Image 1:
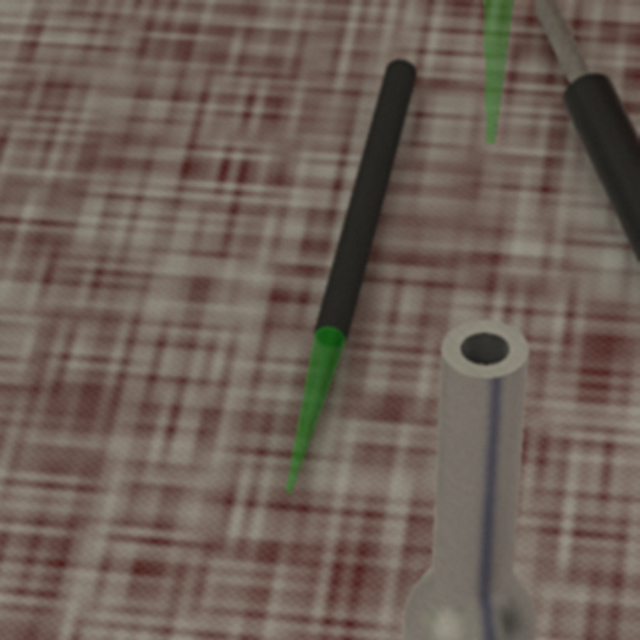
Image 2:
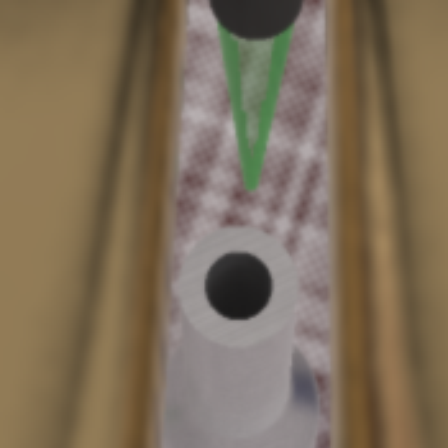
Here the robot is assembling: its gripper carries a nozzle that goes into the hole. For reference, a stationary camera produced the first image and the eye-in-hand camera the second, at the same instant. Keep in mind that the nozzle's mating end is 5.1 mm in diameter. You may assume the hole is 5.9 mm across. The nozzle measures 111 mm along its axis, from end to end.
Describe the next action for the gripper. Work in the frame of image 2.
Move the nozzle 0.9 mm to the left and 0.9 mm toward the top of the picture. Then push it straight in.
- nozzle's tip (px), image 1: [490, 140]
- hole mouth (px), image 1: [485, 348]
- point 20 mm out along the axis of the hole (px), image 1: [492, 218]
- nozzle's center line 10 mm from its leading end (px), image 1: [494, 68]
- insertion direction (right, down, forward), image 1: [0.07, 0.68, 0.73]
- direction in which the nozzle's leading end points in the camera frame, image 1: [0.07, 0.68, 0.73]
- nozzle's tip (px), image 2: [251, 184]
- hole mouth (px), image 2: [238, 285]
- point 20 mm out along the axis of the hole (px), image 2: [239, 218]
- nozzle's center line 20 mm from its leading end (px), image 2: [253, 93]
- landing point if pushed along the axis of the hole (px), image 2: [248, 296]
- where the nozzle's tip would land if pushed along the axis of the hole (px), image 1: [479, 354]
